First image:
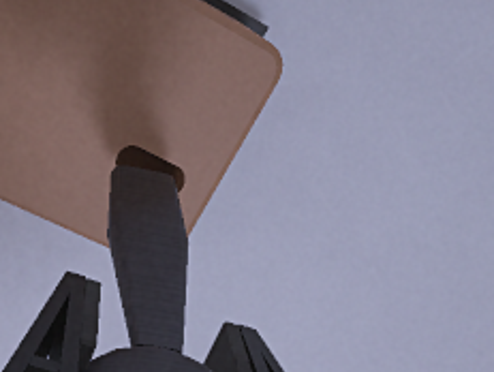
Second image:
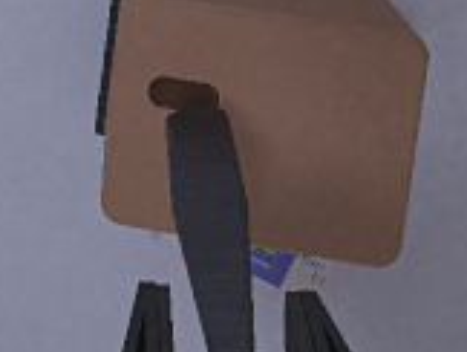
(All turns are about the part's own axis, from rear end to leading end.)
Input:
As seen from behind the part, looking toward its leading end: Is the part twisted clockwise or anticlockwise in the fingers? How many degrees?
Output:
Anticlockwise, 8.0°
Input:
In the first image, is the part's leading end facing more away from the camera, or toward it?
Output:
Away
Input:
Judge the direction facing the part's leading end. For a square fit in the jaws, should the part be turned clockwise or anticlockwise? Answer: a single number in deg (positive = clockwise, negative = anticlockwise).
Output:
-8.0
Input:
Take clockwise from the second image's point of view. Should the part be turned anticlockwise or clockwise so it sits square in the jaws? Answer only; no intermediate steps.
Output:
Clockwise
